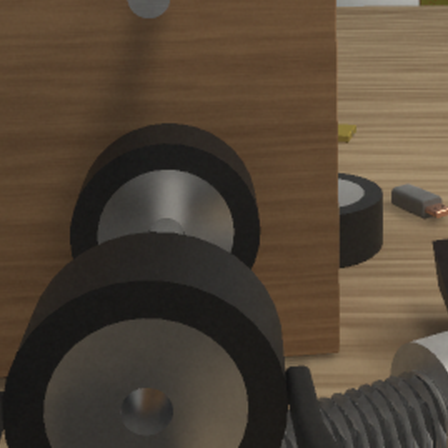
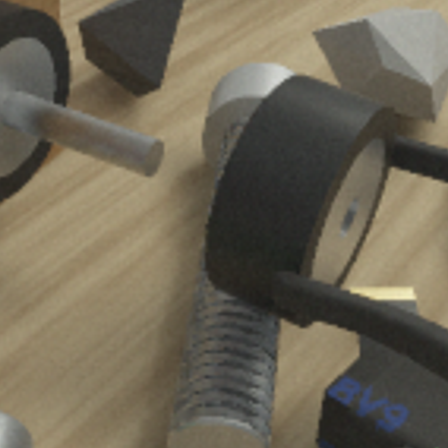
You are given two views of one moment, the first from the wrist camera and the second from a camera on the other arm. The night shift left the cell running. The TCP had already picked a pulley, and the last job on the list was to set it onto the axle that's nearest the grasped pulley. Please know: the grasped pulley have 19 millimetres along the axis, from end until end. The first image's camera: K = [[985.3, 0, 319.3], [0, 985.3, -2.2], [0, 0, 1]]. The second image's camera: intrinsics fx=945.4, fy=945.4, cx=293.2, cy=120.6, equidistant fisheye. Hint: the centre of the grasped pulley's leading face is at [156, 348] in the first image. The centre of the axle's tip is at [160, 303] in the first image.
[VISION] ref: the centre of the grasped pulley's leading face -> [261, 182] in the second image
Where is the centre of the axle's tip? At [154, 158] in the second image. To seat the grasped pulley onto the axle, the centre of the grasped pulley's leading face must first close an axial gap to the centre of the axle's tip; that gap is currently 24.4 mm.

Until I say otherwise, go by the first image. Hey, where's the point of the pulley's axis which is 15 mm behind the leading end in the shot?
[148, 397]

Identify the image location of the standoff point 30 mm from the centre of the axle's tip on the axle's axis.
[154, 380]

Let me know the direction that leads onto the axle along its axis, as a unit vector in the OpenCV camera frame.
[-0.12, -0.14, 0.98]

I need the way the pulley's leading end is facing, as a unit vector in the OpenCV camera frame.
[-0.08, -0.19, 0.98]

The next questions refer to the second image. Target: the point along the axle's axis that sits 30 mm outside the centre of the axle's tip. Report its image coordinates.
[286, 203]

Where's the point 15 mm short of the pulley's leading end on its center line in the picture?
[330, 210]

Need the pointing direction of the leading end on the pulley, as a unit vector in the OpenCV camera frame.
[-0.89, -0.34, 0.31]

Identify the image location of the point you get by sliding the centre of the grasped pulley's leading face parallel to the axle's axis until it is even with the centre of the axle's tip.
[154, 146]

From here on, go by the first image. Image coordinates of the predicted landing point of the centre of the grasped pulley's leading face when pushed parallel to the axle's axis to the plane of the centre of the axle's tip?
[161, 290]

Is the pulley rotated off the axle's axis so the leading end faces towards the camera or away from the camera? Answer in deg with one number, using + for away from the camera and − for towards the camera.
-3

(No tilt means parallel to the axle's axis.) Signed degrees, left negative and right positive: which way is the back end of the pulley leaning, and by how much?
-2°

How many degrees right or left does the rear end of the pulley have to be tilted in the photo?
2° right.

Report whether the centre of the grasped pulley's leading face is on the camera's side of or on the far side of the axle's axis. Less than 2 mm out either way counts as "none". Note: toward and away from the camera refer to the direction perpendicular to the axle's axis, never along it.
camera's side

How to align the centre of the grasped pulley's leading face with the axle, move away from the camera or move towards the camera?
away

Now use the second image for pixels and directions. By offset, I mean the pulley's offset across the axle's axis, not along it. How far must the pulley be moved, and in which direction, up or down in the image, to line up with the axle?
2.4 mm down

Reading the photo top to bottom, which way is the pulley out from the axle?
Toward the top

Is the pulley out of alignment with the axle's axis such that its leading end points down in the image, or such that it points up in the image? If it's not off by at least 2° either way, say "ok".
up

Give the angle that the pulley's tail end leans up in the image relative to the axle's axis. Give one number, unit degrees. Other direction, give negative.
-3
